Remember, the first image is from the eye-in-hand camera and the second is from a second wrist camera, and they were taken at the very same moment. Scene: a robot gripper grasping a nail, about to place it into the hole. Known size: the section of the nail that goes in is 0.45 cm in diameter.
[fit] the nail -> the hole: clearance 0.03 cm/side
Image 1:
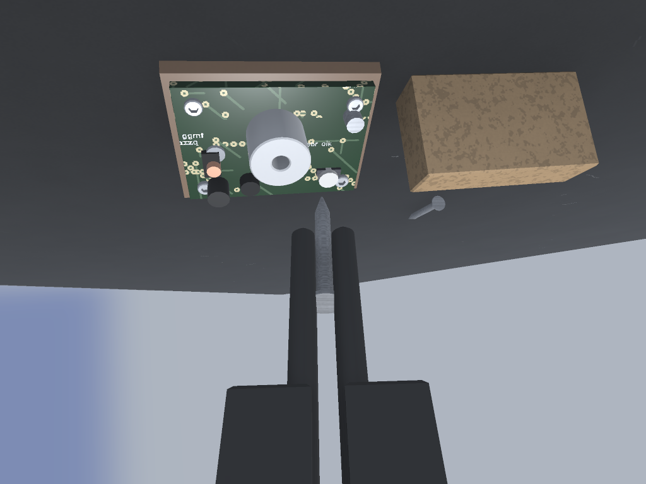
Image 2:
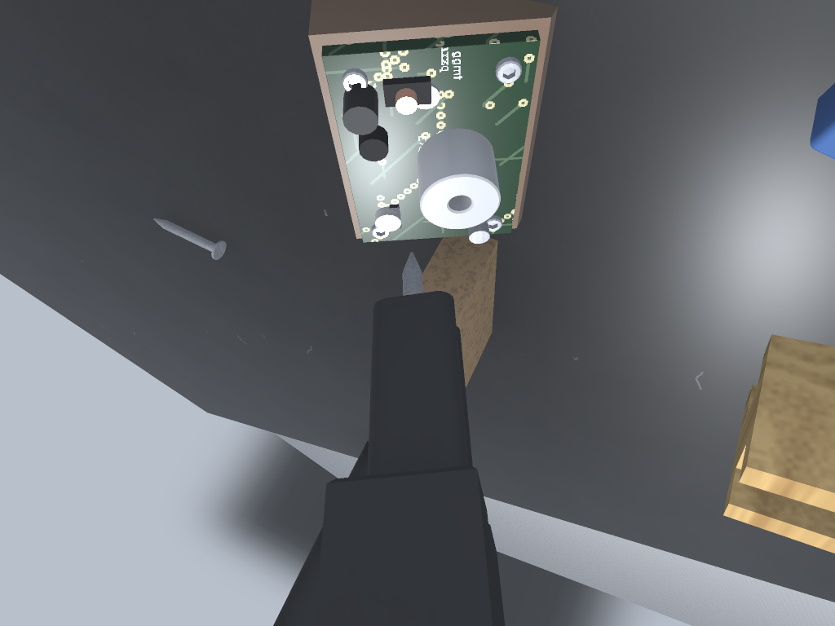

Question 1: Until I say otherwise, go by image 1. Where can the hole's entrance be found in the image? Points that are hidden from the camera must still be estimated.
(280, 163)

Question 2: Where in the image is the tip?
(321, 197)

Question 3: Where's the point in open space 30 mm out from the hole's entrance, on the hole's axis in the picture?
(296, 244)

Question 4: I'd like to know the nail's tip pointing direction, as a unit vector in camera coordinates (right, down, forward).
[-0.02, -0.77, 0.64]

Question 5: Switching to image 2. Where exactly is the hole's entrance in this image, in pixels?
(460, 204)

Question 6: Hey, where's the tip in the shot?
(411, 253)

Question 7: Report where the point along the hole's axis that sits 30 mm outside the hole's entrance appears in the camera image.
(473, 324)

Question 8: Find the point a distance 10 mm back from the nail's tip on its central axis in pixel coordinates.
(412, 284)

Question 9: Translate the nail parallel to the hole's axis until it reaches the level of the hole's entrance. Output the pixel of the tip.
(411, 243)

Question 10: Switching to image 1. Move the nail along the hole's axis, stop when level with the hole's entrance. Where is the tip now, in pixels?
(320, 190)

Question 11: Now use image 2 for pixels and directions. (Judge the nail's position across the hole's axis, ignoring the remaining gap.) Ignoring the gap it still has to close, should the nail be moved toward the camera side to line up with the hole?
Yes

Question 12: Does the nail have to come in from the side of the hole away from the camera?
Yes

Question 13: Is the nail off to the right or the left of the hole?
It's off to the left.

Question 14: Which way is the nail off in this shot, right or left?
It's off to the left.

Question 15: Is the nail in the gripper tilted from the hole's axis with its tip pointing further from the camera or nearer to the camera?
Further

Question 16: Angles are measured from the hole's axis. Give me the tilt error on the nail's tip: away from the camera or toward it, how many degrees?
Away from the camera, 9°

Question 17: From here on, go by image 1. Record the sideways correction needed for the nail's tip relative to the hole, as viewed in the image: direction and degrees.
Left, 9°
